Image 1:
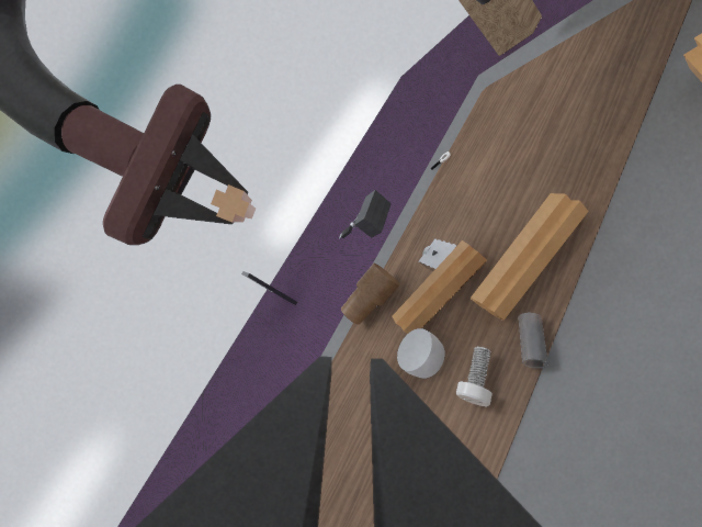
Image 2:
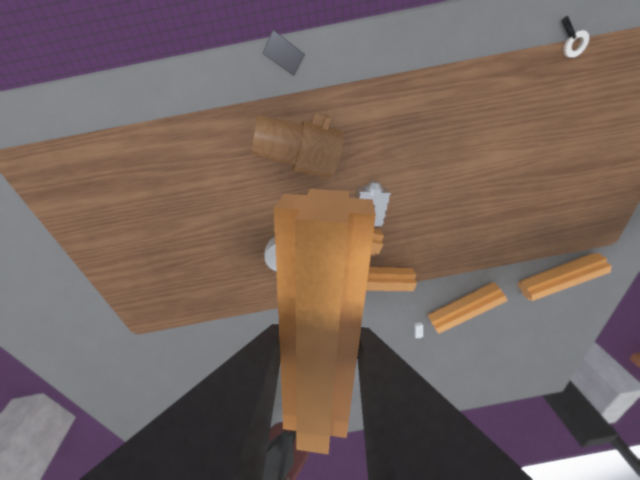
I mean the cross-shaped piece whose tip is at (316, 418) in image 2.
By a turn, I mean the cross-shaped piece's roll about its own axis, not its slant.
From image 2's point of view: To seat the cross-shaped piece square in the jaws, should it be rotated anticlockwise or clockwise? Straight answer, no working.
Anticlockwise
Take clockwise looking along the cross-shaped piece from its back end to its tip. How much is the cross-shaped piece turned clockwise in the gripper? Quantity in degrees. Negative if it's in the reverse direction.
5
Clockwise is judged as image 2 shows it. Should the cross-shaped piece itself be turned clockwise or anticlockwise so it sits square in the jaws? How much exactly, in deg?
Anticlockwise, 5 degrees
